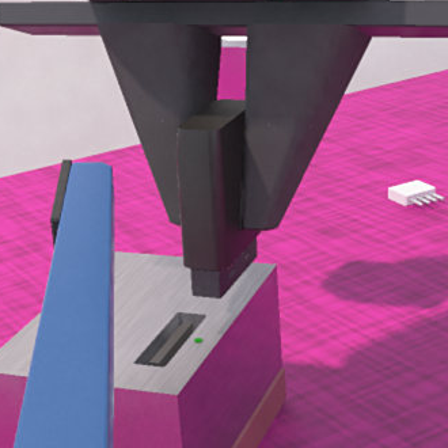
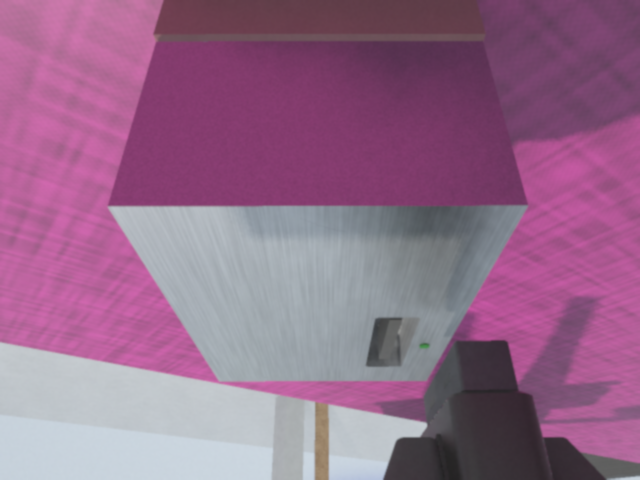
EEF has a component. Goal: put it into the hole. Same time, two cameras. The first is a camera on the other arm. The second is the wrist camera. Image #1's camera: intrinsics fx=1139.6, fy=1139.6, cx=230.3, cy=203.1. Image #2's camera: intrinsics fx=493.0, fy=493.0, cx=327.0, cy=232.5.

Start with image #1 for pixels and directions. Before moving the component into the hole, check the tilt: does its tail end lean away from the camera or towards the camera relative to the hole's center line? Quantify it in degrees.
away, 1°

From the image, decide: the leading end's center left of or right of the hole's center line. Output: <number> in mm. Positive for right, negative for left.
14.2

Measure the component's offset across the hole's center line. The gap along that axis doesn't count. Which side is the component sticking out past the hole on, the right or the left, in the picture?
right

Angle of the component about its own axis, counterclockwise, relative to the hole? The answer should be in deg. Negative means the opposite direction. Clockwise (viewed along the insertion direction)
0

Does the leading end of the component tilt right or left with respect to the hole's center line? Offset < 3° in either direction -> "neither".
neither

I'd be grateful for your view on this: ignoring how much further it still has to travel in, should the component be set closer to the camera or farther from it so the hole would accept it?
closer

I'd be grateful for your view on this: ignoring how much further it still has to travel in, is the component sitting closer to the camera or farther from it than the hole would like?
farther

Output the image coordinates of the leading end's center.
[226, 275]

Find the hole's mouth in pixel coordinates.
[171, 338]

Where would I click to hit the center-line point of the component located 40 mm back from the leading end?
[217, 115]

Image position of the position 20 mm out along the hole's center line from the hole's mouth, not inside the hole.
[164, 260]

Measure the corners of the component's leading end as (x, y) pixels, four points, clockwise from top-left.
[230, 254], [258, 256], [221, 299], [191, 296]

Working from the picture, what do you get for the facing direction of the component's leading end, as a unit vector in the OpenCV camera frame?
[0.05, 0.94, 0.33]

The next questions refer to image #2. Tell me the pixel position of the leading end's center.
[459, 371]

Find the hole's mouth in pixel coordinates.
[389, 345]

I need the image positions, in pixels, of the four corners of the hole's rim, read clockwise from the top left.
[375, 317], [421, 317], [401, 366], [365, 366]

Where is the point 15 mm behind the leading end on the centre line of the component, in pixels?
[476, 474]

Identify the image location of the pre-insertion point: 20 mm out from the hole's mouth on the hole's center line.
[398, 454]

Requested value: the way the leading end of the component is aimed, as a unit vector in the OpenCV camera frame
[-0.01, -0.83, 0.56]

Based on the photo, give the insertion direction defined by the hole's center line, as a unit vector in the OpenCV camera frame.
[0.00, -0.84, 0.54]

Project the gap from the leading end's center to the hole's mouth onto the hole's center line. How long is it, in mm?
10.1 mm

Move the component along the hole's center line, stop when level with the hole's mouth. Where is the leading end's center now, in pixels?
[451, 312]

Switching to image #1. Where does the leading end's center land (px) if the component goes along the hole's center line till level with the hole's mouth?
[228, 313]

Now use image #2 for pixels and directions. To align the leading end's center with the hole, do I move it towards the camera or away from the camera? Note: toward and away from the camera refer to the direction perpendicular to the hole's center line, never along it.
away

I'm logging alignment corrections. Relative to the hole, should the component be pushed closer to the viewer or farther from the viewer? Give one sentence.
It should be pushed farther from the viewer.
